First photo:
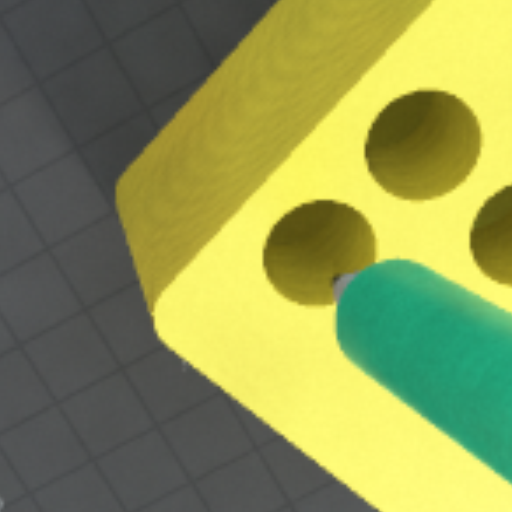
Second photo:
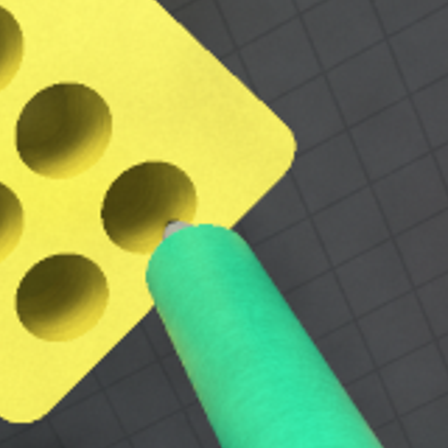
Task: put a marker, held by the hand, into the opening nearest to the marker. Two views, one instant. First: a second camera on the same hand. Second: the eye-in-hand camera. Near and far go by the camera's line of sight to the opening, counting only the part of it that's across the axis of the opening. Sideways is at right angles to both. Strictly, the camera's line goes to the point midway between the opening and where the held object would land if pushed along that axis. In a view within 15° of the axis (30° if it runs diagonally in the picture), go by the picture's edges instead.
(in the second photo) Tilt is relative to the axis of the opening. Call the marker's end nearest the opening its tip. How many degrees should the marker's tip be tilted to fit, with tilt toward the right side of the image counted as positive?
-8°
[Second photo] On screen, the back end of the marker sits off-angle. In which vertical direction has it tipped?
Down
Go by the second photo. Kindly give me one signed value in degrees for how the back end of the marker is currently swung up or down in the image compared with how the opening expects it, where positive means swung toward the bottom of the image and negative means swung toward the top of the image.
+8°
